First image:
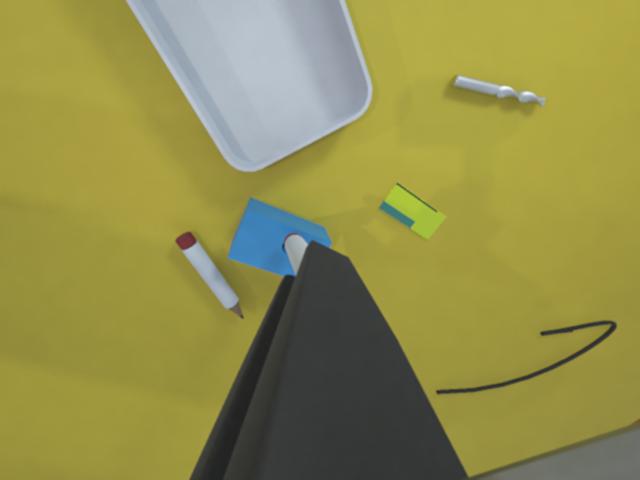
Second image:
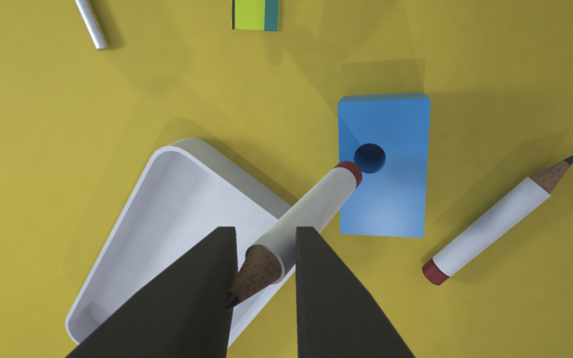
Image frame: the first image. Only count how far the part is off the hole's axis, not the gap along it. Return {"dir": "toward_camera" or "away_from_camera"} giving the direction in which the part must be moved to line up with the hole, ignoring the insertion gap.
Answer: {"dir": "away_from_camera"}
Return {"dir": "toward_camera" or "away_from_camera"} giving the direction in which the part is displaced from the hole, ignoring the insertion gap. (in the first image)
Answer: {"dir": "toward_camera"}
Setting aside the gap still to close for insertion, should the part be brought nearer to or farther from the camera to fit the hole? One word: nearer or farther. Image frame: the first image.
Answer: farther
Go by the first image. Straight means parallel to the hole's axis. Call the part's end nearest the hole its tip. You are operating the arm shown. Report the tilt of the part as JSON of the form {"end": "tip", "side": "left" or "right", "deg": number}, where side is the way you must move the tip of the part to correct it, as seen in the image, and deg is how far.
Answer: {"end": "tip", "side": "right", "deg": 4}
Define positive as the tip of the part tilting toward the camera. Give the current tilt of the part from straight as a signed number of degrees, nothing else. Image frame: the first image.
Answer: -14
